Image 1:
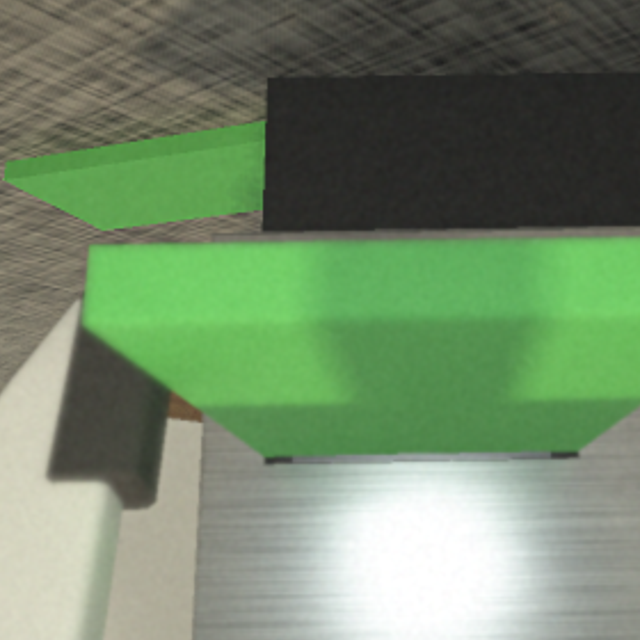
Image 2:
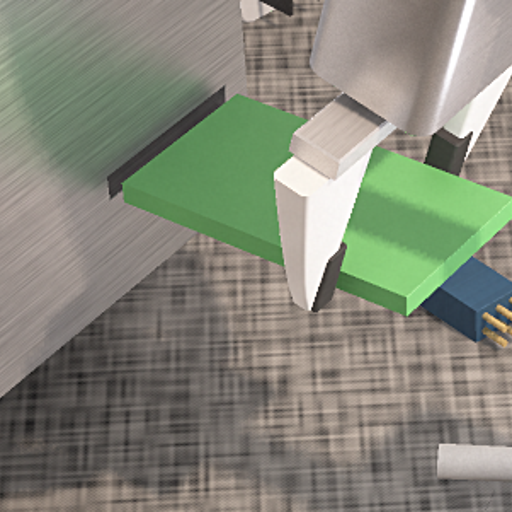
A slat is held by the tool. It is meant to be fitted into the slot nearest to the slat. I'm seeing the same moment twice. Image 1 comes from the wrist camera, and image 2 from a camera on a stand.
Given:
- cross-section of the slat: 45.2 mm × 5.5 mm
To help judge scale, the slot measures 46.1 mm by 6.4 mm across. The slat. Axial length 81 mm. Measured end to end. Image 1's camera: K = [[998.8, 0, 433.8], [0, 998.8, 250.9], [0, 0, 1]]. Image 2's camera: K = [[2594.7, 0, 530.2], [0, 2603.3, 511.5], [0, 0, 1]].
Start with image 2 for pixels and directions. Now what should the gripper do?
It's lined up and straight, so push it straight in.
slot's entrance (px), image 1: [421, 438]
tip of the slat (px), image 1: [421, 434]
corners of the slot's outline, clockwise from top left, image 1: [265, 419], [576, 413], [578, 457], [264, 463]
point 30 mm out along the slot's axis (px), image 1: [420, 406]
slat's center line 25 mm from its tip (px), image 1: [422, 407]
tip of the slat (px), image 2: [181, 146]
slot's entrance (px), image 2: [168, 141]
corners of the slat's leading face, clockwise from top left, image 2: [121, 182], [236, 93], [237, 111], [123, 201]
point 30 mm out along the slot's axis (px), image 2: [269, 180]
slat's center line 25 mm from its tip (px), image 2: [264, 179]
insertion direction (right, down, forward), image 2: [-0.85, -0.36, 0.38]
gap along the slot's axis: 3.8 mm
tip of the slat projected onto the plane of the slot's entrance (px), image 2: [168, 141]
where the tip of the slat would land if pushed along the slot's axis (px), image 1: [421, 438]

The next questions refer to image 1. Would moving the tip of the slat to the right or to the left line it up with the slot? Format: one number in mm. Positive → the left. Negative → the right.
0.0
